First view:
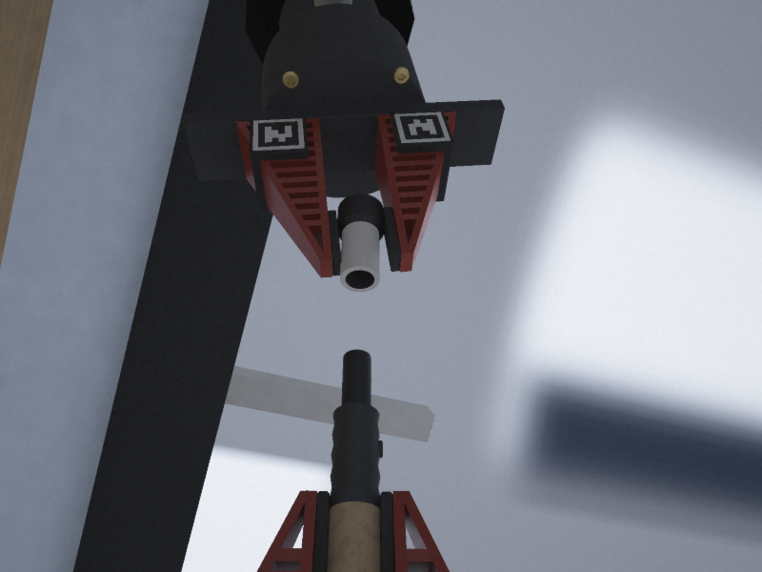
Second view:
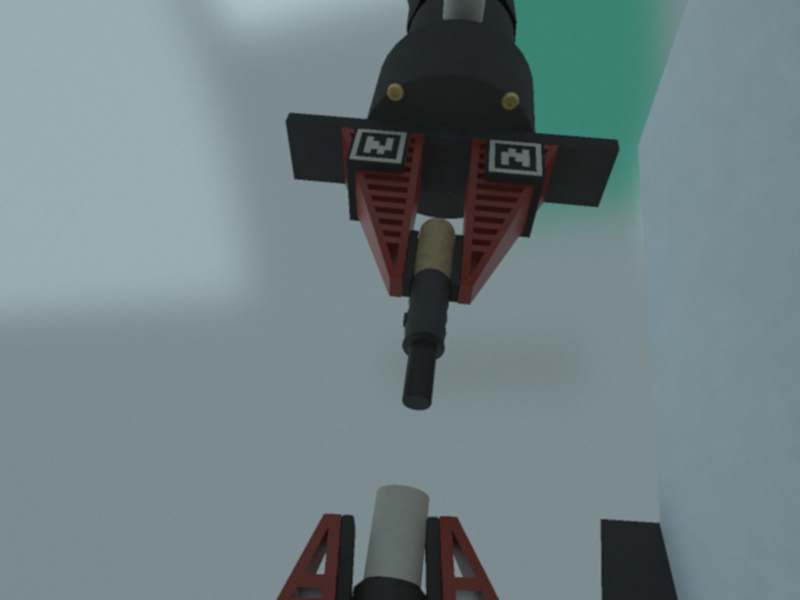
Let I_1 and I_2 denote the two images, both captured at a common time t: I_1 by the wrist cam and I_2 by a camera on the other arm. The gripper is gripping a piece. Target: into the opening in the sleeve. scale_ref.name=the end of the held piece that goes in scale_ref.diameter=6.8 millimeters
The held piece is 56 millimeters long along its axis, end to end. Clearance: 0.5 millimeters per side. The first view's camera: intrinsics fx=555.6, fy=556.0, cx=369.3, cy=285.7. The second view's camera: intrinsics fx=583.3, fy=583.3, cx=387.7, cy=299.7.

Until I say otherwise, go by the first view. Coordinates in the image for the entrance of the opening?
(359, 279)
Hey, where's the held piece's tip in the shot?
(357, 356)
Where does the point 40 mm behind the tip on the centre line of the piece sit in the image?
(354, 530)
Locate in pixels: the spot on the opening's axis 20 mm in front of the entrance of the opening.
(359, 343)
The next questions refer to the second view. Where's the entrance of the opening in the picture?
(402, 495)
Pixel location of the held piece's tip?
(416, 403)
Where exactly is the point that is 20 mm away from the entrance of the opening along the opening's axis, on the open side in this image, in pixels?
(413, 407)
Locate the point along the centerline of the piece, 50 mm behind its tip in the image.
(435, 247)
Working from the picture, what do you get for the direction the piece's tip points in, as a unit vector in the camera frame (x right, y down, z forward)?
[-0.14, 0.76, -0.63]
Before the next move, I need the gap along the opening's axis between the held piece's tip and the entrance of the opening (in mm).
22.4 mm
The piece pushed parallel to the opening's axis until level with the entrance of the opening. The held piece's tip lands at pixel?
(404, 500)
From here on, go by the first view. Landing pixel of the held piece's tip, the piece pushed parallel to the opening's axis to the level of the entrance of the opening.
(358, 285)
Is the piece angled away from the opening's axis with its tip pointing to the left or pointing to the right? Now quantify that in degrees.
0°
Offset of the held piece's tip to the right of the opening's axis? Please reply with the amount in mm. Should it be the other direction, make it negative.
-0.4
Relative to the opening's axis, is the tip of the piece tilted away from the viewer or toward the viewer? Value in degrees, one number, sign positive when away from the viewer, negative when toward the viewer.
0
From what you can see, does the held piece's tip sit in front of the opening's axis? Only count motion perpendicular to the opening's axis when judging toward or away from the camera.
no
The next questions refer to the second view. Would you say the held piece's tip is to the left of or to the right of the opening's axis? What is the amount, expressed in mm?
right, 0.5 mm
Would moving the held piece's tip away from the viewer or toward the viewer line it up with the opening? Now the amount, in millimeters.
toward, 2.3 mm
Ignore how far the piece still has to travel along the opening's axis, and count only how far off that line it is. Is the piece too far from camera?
Yes
